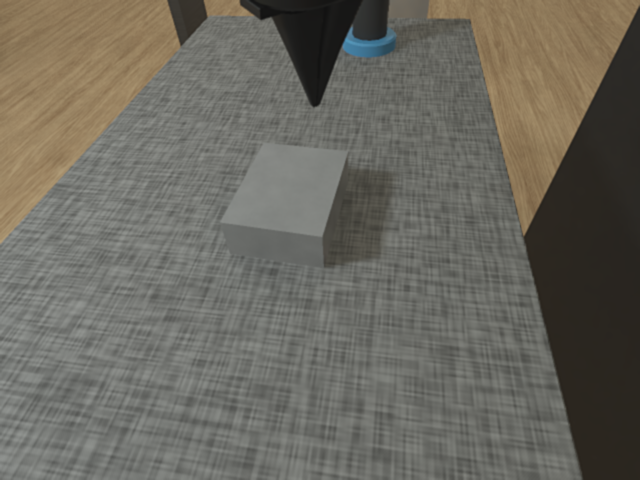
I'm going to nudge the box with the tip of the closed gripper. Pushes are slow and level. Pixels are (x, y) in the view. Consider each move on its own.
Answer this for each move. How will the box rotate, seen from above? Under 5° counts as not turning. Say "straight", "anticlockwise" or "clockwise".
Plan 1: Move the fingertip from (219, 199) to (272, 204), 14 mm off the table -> straight
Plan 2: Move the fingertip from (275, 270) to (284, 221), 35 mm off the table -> straight
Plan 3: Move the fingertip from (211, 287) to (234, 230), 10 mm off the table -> clockwise
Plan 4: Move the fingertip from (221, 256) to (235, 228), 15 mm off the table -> clockwise
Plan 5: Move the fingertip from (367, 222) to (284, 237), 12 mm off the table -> clockwise
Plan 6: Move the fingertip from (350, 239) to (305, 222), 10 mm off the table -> clockwise
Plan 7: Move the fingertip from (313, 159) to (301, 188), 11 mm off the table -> straight
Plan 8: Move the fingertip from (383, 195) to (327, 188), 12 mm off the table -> anticlockwise
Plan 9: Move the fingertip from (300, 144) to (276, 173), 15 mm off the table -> anticlockwise
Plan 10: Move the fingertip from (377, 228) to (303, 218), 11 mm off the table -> clockwise
